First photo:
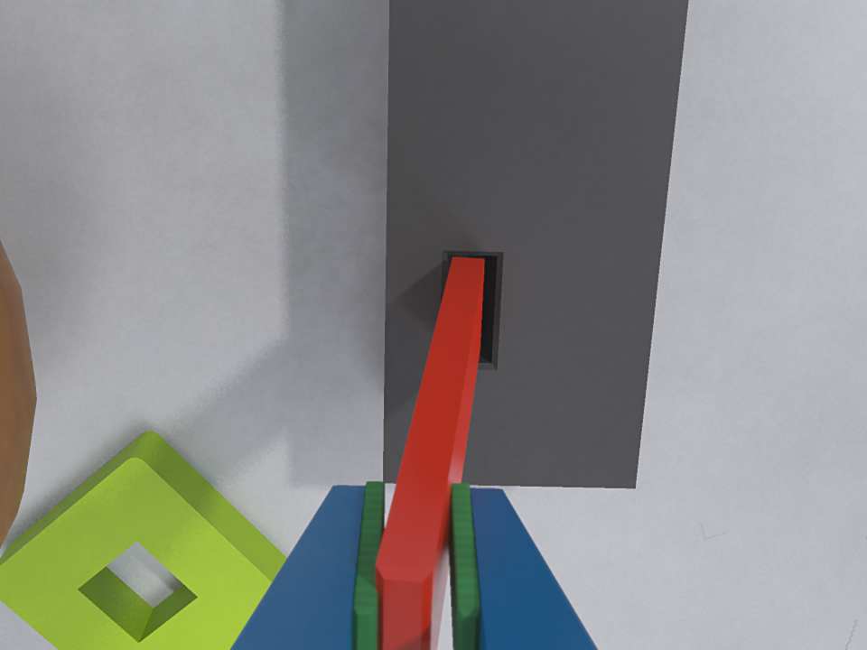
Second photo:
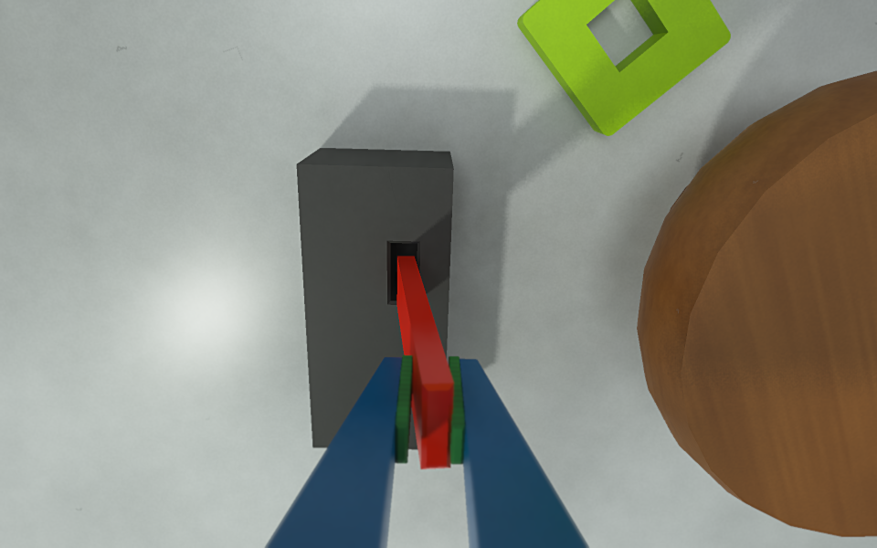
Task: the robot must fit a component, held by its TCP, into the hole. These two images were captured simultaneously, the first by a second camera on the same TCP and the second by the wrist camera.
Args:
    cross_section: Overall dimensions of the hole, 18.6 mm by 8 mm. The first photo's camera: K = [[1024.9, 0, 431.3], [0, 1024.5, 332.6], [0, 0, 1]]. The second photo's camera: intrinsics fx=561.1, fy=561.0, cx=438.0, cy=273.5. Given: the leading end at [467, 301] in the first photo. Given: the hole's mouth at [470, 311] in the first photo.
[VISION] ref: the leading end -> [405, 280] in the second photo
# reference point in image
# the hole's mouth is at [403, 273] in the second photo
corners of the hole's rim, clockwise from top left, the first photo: [447, 256], [497, 257], [492, 365], [444, 364]
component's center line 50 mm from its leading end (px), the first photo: [437, 460]
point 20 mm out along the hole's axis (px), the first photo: [476, 356]
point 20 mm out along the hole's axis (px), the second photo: [399, 299]
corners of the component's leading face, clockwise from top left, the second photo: [399, 258], [411, 258], [410, 302], [399, 302]
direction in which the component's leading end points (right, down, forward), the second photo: [-0.12, -0.28, 0.95]
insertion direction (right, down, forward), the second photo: [-0.01, -0.34, 0.94]
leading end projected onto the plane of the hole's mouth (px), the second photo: [405, 279]
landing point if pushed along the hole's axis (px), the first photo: [466, 300]
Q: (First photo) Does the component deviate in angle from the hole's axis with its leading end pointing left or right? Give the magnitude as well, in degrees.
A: right, 6.8 deg
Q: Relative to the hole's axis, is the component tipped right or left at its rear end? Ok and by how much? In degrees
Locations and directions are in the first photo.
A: left, 6.8 deg
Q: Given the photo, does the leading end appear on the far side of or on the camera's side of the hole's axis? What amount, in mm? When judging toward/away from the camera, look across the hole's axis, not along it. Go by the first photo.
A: camera's side, 2.0 mm
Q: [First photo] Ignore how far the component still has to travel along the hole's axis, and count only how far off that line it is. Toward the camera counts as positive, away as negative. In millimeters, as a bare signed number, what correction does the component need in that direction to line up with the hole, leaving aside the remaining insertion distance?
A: -2.0
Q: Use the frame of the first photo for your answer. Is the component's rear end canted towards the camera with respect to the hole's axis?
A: no
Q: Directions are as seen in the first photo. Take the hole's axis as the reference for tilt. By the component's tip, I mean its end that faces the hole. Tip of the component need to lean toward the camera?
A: No
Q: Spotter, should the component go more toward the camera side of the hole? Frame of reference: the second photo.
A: Yes
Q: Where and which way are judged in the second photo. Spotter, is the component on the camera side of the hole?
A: No
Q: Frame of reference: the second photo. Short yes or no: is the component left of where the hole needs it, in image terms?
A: No
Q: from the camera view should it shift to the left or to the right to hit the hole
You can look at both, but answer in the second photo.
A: to the left
